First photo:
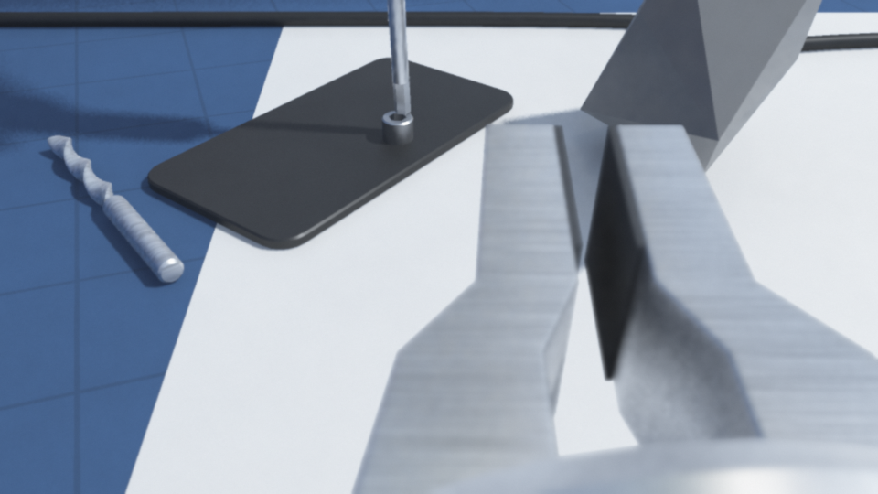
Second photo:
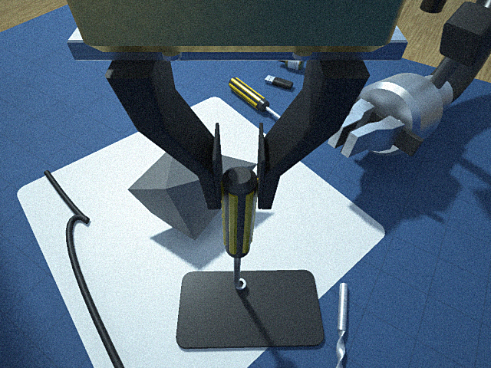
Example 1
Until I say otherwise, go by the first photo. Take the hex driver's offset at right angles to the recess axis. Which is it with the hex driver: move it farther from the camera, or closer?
Move it closer to the camera, 3 mm.
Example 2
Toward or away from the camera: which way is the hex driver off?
Away from the camera
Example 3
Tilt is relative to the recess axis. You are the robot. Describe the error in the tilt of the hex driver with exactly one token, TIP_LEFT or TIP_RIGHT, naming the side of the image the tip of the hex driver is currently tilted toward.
TIP_RIGHT
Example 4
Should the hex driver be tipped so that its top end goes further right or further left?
right
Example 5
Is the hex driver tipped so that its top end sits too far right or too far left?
left
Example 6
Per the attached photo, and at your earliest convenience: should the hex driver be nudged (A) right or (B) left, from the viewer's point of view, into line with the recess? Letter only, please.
B
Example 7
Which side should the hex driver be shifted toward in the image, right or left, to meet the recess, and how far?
Left, 2 mm
